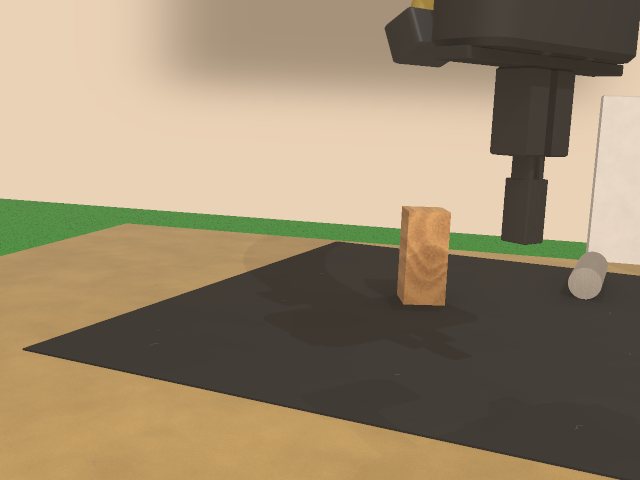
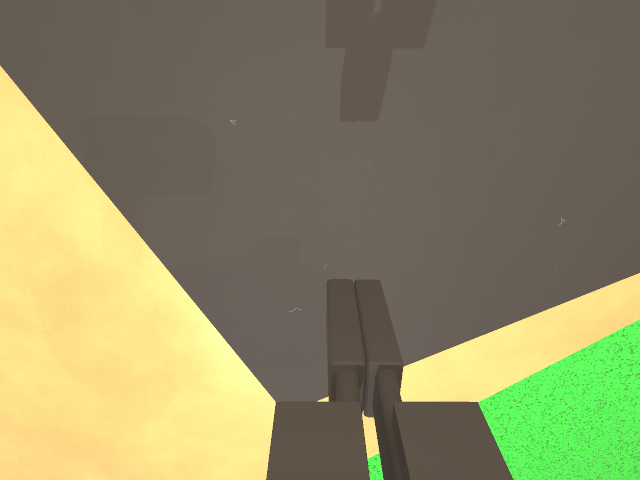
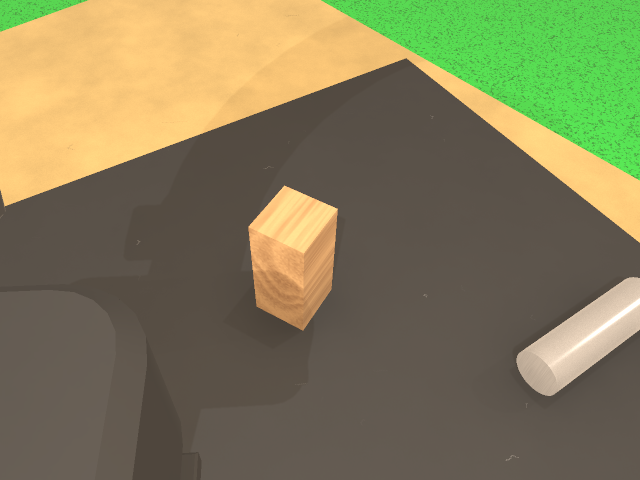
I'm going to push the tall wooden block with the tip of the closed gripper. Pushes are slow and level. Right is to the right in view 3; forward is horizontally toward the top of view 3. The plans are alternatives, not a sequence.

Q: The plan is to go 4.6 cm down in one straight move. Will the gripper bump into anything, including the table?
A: No

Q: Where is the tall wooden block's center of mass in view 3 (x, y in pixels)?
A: (294, 261)

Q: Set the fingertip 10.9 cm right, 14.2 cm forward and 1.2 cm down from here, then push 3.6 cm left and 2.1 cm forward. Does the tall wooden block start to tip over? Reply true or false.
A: true

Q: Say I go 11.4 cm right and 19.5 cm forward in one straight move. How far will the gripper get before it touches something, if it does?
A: All the way
